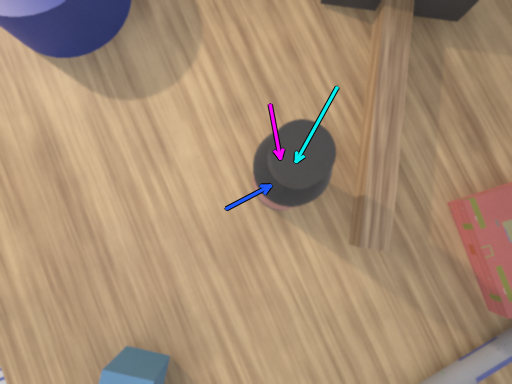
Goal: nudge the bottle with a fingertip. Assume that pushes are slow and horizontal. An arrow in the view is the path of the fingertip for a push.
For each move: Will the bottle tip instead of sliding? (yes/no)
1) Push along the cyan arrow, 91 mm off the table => yes
